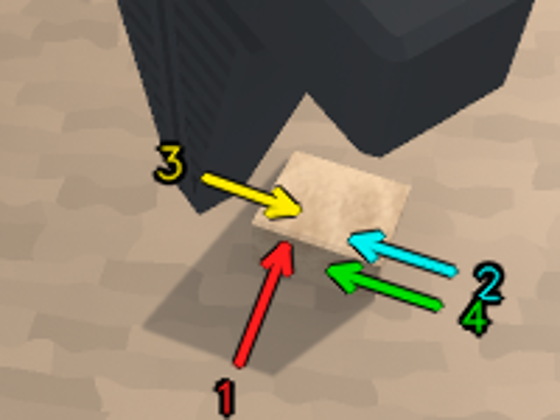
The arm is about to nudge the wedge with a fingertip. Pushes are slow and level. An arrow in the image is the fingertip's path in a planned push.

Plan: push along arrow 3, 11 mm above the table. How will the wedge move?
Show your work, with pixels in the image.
The push goes from [206, 177] to [294, 209].
In the image, it goes mostly right.
The center of mass is at [328, 226]. Projected to the push's height, it's at [329, 221].
The push's line passes through the center of mass.
Pushing right, through the center of mass, slides it with almost no turn.
Answer: It slides along with almost no turn.
